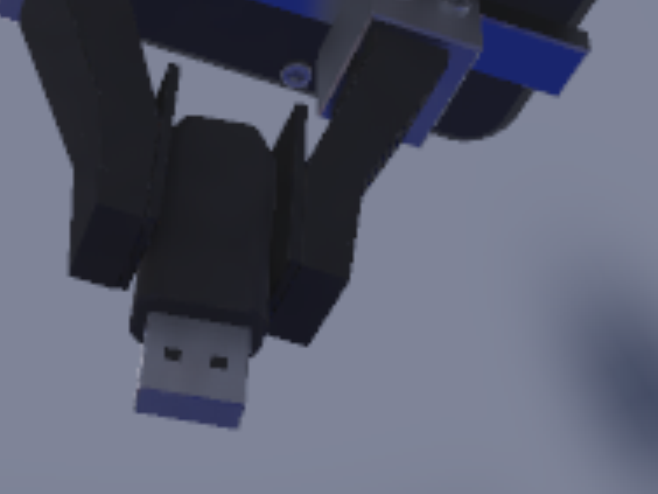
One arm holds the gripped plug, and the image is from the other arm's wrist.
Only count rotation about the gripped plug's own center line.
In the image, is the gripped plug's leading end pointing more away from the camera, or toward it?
toward

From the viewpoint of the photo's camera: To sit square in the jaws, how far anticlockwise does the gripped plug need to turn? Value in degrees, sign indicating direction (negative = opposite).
-10

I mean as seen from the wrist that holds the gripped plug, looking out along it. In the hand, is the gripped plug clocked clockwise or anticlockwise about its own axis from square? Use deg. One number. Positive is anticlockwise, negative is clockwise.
-10
